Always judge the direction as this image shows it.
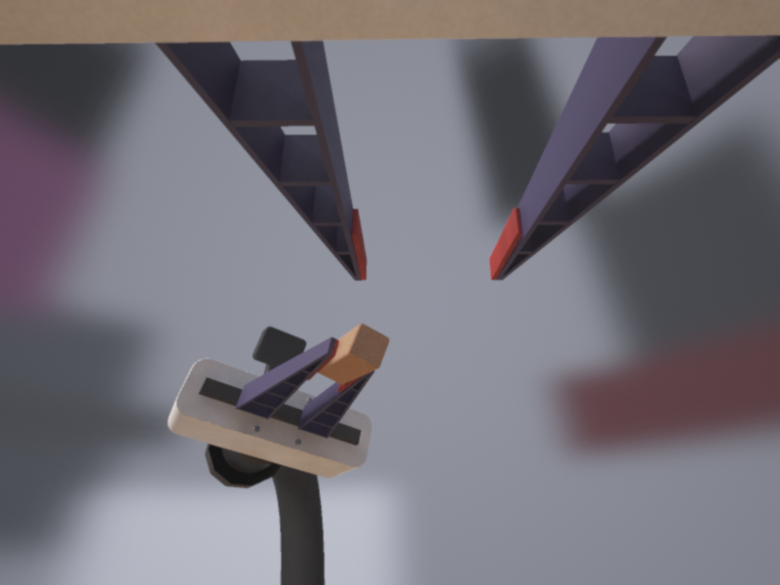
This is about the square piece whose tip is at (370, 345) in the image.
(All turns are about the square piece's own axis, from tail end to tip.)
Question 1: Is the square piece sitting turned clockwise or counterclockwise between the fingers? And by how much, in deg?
Clockwise, 6°
